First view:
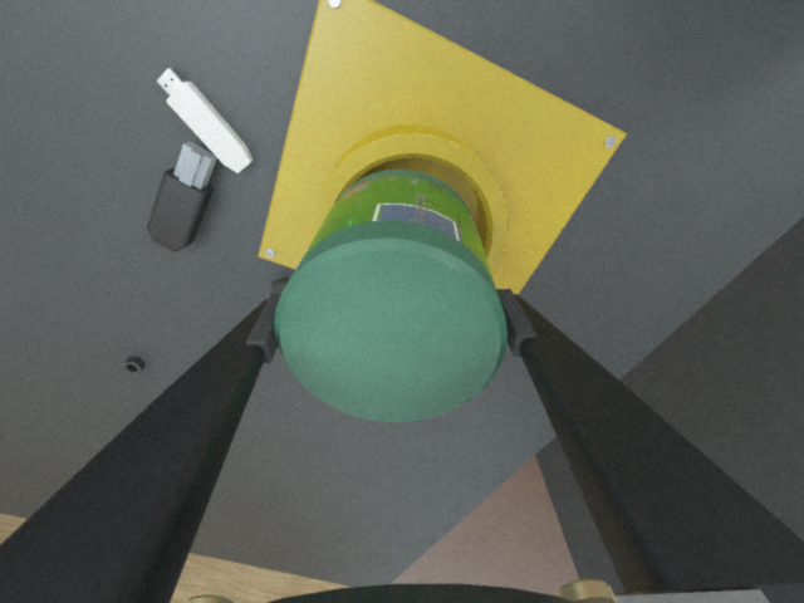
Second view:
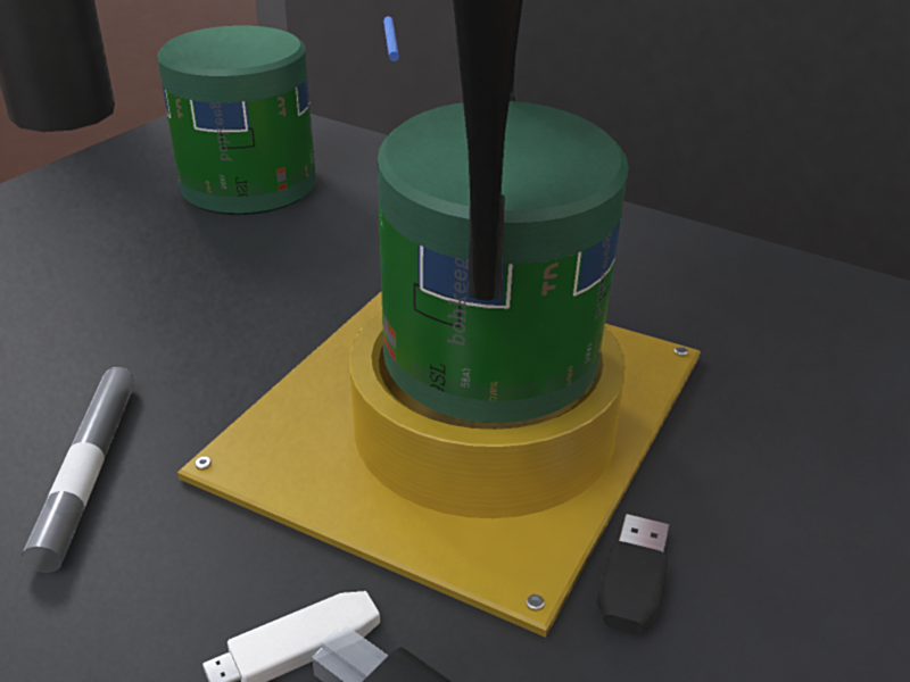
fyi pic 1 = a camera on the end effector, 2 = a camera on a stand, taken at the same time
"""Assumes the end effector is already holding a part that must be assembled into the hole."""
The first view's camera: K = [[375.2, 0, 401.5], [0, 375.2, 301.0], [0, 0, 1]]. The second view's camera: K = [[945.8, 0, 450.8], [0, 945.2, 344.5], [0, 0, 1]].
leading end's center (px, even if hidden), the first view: (400, 245)
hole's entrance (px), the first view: (410, 239)
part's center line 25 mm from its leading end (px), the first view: (397, 275)
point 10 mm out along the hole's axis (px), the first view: (411, 249)
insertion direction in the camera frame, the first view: [-0.01, -0.53, 0.85]
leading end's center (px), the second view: (490, 354)
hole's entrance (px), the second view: (487, 354)
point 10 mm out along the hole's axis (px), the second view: (488, 326)
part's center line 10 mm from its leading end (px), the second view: (492, 327)
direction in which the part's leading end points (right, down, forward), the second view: [-0.02, 0.78, 0.62]
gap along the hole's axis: 3.2 mm
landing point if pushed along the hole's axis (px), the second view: (490, 363)
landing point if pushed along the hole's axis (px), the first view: (400, 242)
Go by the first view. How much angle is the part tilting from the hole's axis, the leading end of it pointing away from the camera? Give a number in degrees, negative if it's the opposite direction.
-1
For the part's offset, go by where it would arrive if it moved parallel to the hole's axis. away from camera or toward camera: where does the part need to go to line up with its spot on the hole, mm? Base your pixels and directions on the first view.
toward camera, 1.1 mm
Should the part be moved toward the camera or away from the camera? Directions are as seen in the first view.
toward the camera
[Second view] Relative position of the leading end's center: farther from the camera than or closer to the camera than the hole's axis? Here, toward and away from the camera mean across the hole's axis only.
closer
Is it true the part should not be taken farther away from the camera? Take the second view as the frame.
No
